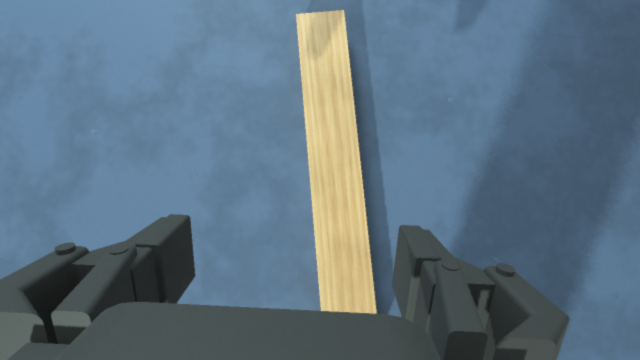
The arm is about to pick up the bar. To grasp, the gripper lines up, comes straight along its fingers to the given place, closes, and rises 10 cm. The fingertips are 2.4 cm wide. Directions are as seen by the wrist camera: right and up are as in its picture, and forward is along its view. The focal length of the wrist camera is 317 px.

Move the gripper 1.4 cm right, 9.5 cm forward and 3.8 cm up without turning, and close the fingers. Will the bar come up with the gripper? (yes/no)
yes
